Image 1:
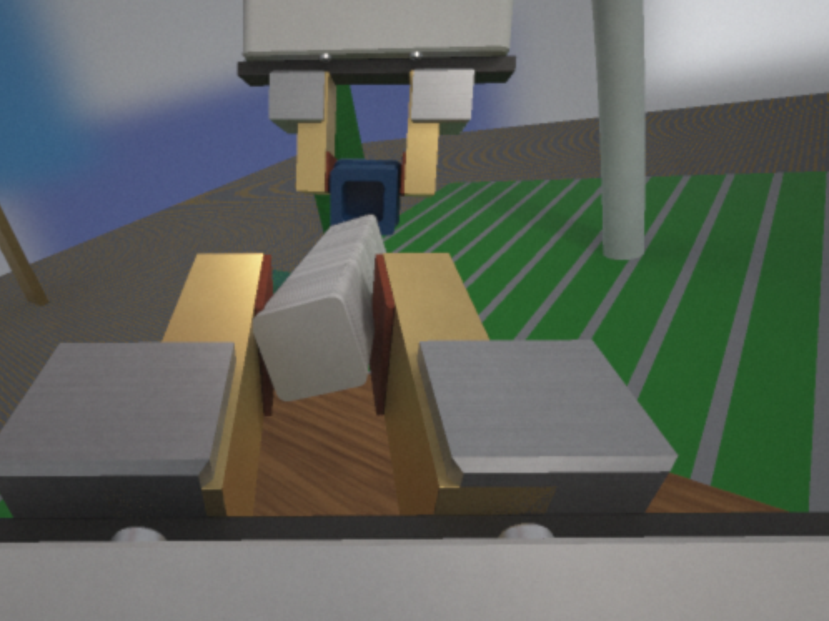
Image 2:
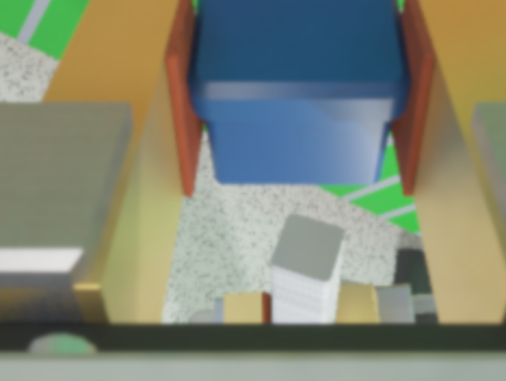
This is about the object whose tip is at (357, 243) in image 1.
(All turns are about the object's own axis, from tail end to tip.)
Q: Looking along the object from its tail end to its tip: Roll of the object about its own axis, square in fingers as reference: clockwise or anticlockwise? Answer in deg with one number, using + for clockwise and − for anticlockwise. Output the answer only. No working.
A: -18

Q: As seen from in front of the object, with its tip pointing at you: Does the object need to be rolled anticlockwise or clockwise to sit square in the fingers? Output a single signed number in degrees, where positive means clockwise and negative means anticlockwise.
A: -18

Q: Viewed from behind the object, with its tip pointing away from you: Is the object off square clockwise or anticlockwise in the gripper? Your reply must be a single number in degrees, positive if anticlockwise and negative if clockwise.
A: +18

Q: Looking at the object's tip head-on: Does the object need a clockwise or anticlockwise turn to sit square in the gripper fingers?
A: Anticlockwise
